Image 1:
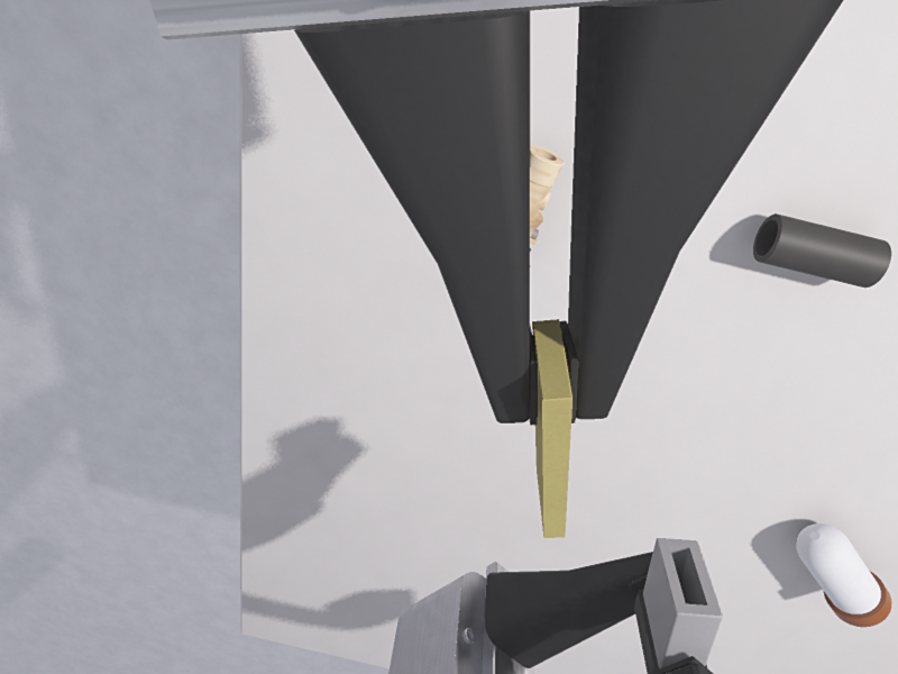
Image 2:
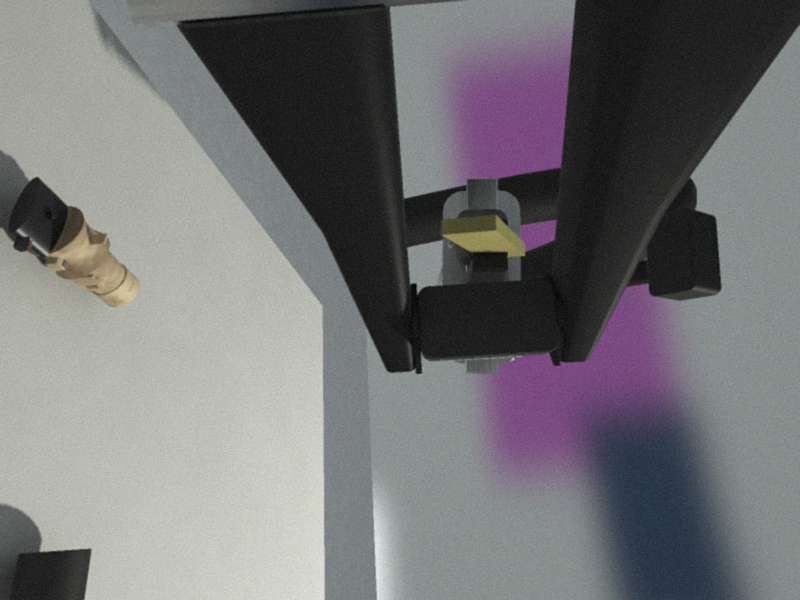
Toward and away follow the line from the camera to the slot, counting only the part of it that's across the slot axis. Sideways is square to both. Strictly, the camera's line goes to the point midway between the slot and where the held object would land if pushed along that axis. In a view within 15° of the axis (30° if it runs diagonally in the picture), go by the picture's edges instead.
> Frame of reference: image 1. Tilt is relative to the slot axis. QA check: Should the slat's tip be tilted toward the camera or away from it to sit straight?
The tip should be tilted 20.2° toward the camera.
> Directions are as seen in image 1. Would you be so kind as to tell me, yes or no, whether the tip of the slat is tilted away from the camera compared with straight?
Yes
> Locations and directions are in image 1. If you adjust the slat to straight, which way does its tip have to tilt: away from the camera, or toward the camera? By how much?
Toward the camera, 20.2 degrees
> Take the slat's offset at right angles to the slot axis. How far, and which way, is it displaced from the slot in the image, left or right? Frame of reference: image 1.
36 mm left
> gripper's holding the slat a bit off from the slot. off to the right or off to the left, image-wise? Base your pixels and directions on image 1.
to the left
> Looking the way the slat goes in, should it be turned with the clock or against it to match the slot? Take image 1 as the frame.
With it
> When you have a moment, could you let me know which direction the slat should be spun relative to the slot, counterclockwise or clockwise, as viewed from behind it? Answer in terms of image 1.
Clockwise
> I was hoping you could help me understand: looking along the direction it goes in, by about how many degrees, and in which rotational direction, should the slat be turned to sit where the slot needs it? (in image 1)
4.1° clockwise
